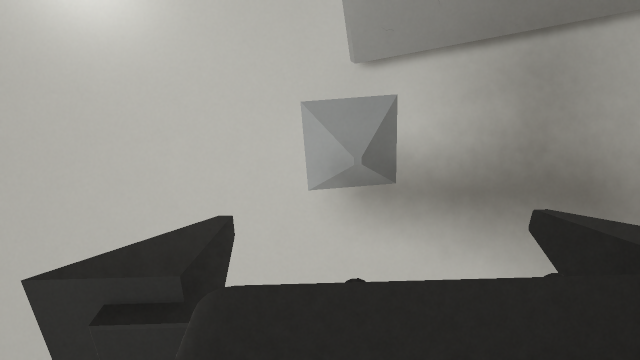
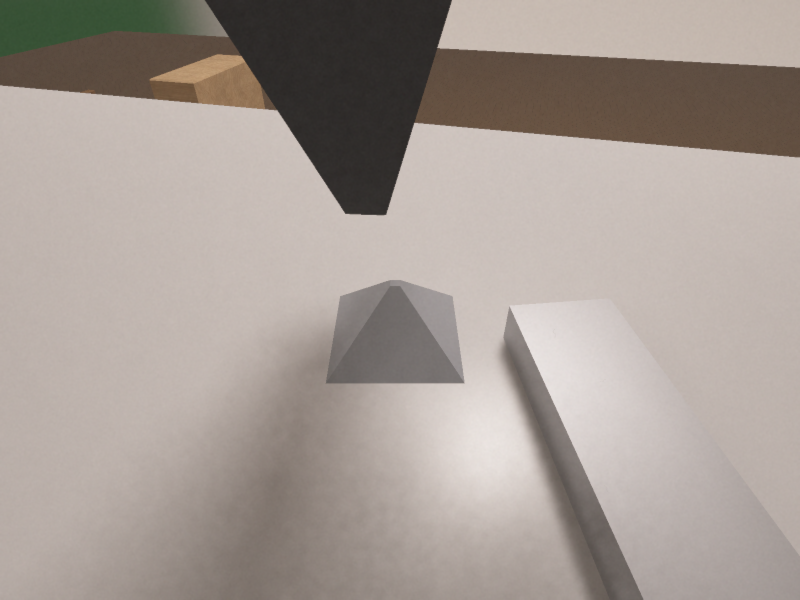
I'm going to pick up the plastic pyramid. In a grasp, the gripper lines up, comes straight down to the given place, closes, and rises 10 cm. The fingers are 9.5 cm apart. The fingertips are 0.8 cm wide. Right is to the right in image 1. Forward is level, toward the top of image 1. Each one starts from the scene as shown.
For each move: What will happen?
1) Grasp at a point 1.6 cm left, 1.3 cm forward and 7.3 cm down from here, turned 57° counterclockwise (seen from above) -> A finger hits the solid steel bar on the way in.
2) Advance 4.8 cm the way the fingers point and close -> The fingers miss it, and close on air.
